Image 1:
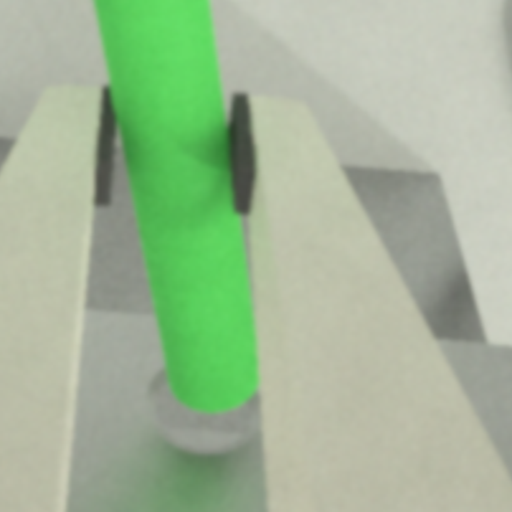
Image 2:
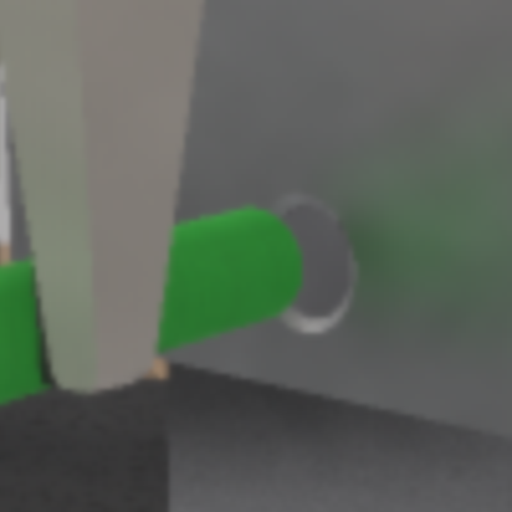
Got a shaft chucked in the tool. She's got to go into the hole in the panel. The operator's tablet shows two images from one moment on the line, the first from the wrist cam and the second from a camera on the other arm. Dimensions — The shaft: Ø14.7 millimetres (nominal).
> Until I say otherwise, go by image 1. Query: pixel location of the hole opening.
(203,403)
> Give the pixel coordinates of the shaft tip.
(215,376)
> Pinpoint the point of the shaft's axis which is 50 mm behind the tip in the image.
(171,119)
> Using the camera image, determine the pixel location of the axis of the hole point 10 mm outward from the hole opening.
(209,359)
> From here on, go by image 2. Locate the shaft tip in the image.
(258,263)
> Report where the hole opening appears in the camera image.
(303,263)
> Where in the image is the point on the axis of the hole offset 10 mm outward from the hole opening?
(249,273)
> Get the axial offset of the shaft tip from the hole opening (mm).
7 mm
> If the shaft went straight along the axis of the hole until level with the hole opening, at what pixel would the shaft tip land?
(297,256)
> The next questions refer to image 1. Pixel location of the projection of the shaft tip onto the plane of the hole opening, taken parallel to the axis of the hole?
(211,408)
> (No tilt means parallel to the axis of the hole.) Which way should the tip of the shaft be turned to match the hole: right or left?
Left
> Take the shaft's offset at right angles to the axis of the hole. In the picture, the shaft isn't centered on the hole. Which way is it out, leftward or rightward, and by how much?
Rightward, 1 mm
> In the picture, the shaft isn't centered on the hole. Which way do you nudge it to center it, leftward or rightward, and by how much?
Leftward, 1 mm
